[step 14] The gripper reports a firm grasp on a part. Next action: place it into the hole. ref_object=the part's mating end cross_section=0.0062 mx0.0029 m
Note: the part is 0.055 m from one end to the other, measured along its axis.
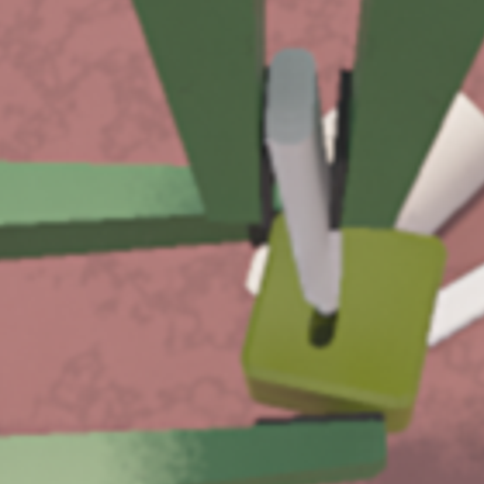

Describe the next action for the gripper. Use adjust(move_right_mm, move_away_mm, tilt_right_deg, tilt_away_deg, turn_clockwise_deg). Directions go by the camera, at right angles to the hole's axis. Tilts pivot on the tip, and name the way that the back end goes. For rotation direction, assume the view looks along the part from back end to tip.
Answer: adjust(-0.7, -2.6, 3, -1, 10)
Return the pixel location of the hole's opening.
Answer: x=323, y=325
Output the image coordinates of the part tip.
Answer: x=327, y=292
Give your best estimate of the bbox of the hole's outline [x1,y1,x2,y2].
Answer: [307, 301, 338, 348]
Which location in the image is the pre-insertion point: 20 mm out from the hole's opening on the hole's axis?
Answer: x=321, y=275
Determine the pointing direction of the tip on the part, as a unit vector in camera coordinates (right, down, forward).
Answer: [0.16, 0.32, 0.93]
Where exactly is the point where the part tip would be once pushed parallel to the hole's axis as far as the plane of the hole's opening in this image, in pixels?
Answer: x=327, y=307
